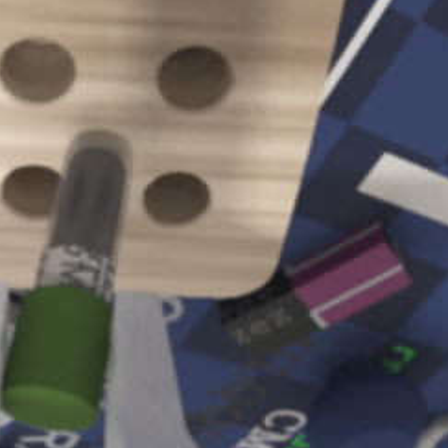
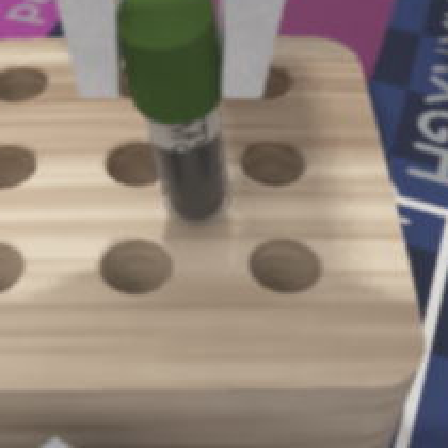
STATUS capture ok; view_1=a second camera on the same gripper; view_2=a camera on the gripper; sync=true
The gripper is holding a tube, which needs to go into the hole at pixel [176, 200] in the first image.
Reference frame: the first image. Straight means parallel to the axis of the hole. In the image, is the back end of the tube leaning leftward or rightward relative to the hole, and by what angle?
Leftward, 8°
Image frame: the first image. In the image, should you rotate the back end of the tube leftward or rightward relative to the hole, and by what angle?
Rightward, 8°
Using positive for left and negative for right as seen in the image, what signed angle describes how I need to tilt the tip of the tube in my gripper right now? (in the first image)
8°
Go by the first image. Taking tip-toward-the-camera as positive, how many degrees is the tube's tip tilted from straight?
8 degrees
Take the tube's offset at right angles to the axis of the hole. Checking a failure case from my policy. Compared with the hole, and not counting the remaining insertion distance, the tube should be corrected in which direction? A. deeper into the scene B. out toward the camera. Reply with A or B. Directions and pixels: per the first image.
A
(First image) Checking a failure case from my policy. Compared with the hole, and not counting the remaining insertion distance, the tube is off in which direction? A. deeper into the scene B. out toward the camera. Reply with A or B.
B
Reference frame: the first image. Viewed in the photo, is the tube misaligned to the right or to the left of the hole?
Left
